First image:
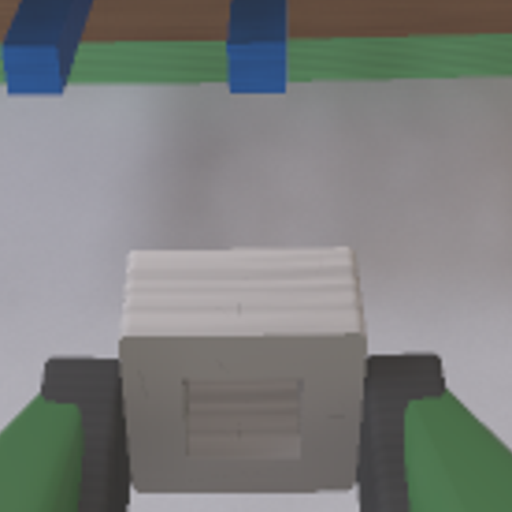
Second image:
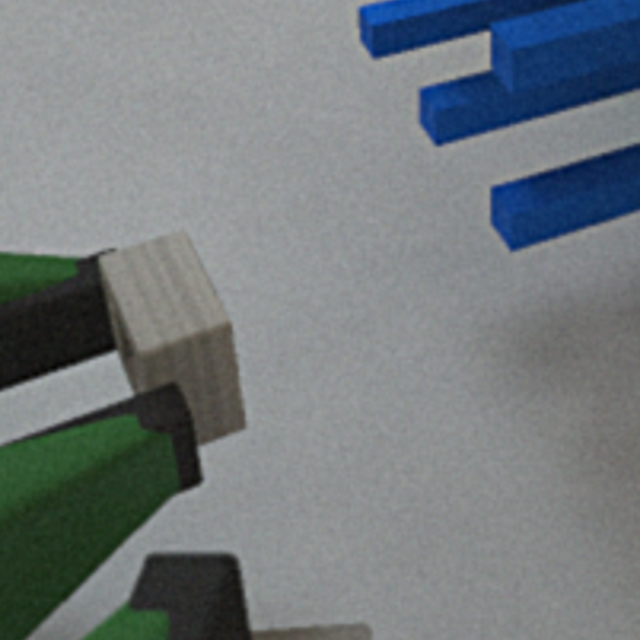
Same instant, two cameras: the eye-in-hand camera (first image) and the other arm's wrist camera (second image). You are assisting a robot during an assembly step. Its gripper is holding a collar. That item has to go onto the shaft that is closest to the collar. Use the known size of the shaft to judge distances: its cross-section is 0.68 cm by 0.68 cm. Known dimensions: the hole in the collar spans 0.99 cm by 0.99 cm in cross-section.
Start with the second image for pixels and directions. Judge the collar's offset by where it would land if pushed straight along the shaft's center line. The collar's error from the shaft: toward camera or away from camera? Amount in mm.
Away from camera, 2.5 mm.

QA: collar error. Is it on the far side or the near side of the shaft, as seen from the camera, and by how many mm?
Far side, 2.5 mm

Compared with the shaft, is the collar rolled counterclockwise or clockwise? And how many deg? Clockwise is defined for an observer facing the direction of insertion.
clockwise, 2 deg

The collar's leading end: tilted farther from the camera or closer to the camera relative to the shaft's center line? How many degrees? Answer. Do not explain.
farther, 2 deg
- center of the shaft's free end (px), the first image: (256, 69)
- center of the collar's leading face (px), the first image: (242, 330)
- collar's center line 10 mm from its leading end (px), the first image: (243, 410)
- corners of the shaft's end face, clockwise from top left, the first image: (226, 44), (285, 43), (286, 93), (229, 94)
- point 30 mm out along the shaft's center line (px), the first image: (247, 226)
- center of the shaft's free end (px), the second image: (501, 219)
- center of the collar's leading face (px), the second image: (215, 328)
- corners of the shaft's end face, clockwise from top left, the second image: (490, 186), (511, 215), (511, 252), (491, 224)
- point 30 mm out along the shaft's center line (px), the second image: (296, 283)
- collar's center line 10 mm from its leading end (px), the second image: (139, 355)
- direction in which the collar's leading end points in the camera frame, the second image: [0.86, -0.26, 0.43]
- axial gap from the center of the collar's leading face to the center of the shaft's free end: 41.2 mm
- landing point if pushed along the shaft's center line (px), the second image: (500, 237)
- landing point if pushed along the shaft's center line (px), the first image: (256, 94)
